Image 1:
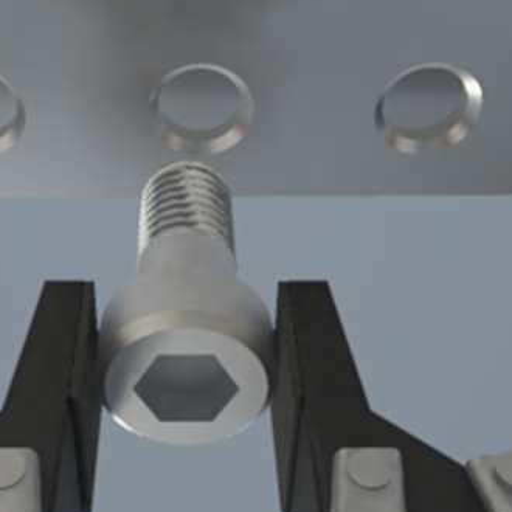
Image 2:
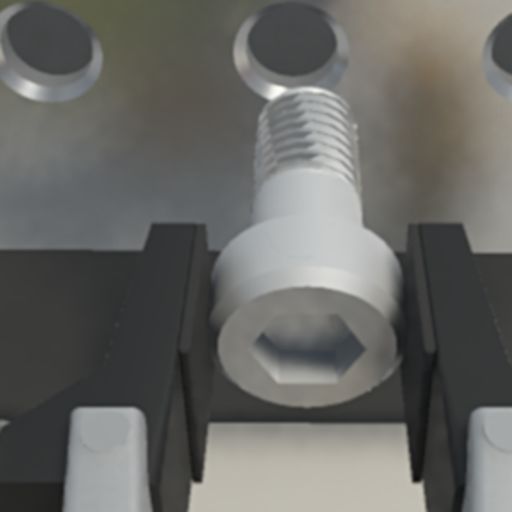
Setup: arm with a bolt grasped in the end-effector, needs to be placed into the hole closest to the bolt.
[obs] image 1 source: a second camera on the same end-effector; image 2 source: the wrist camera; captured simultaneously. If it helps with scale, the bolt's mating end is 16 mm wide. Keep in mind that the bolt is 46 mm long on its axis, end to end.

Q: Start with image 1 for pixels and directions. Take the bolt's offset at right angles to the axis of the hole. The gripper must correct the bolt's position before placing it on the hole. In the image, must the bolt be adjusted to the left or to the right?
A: To the right

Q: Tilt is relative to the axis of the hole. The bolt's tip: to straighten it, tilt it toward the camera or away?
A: Toward, by 3°.

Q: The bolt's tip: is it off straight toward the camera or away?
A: Away, by 3°.

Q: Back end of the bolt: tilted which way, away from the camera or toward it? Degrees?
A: Toward the camera, 3°

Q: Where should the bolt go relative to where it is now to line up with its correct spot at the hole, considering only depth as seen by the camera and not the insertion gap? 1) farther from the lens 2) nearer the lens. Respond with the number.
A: 2
